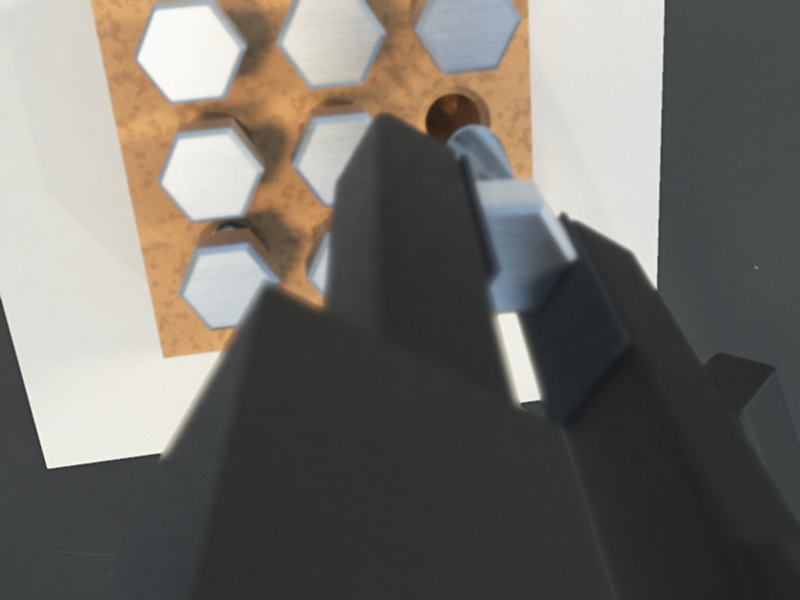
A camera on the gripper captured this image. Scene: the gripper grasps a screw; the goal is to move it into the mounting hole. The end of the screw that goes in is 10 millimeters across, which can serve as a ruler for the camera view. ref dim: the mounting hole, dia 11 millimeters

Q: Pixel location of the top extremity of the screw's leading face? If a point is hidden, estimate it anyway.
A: (474, 124)
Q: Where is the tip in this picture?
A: (473, 151)
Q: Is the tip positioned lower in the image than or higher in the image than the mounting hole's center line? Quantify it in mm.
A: Lower, 1 mm
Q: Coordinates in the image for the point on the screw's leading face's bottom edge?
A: (472, 178)
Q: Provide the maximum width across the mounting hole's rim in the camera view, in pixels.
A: 58 px
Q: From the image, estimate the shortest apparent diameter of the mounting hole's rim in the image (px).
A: 55 px
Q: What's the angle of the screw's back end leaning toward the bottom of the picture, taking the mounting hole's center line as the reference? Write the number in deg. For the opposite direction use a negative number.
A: 5
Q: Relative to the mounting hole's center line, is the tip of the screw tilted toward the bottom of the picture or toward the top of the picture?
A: Up
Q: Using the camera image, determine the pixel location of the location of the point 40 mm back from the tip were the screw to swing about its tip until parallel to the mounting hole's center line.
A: (535, 222)
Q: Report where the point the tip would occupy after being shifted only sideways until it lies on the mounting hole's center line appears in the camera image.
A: (477, 148)
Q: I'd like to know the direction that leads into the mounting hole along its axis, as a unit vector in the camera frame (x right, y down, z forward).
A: [-0.13, -0.38, 0.92]
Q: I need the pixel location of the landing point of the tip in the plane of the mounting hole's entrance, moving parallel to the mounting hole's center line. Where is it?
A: (451, 126)
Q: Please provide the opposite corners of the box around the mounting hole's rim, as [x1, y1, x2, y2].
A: [426, 94, 482, 151]
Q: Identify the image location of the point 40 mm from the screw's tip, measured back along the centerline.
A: (503, 247)
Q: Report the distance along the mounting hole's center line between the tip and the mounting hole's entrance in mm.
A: 21 mm
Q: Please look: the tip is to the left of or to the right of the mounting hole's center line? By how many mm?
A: Left, 1 mm
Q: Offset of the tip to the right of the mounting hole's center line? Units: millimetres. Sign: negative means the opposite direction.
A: -1
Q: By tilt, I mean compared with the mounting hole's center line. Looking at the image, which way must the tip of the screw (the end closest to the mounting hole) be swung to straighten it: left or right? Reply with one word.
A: left
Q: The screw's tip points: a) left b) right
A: b
